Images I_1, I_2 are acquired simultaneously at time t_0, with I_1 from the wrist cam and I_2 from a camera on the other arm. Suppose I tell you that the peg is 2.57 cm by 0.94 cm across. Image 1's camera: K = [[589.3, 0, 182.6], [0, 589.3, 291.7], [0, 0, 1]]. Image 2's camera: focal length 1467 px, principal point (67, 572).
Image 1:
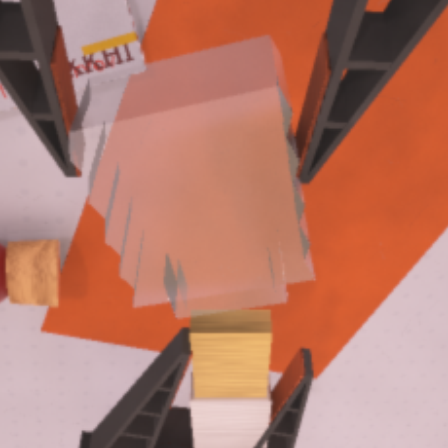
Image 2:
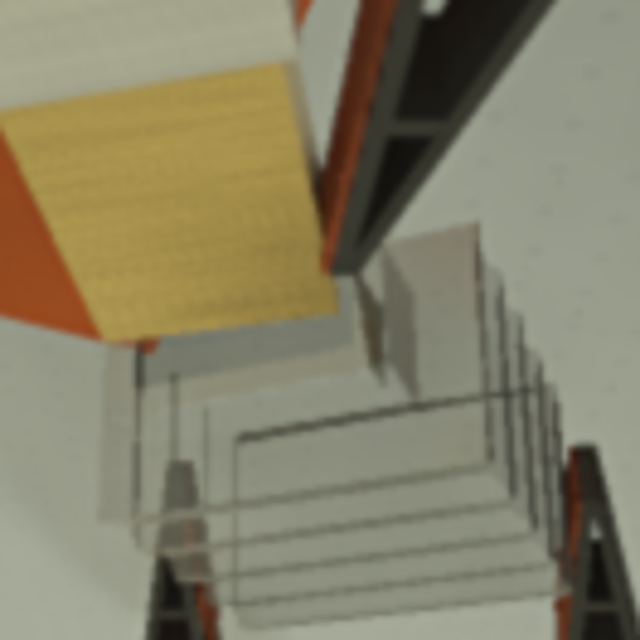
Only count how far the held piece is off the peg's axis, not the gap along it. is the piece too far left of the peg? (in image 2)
no
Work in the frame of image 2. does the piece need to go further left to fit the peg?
yes
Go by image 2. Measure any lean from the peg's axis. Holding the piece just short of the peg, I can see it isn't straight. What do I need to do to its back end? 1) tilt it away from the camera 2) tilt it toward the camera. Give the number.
2
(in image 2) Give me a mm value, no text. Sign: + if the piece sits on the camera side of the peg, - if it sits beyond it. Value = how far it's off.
-2.9
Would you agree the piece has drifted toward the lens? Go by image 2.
No
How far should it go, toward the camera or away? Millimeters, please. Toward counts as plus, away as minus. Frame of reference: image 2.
+2.9 mm
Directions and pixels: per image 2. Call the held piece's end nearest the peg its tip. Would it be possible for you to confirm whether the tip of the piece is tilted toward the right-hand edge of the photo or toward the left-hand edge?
It is tilted toward the left-hand edge.
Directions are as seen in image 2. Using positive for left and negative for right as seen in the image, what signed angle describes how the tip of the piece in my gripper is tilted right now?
12.2°
